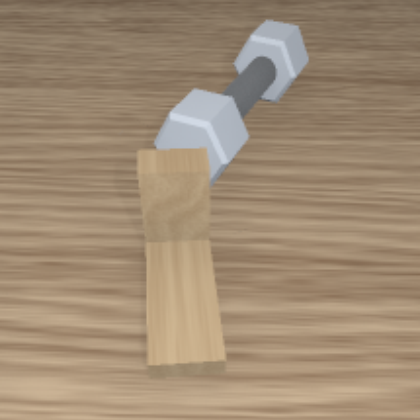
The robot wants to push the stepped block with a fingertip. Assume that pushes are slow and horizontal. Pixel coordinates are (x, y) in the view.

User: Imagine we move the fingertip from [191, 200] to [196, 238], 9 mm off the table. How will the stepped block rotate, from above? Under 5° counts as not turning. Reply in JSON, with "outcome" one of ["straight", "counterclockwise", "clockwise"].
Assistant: {"outcome": "clockwise"}
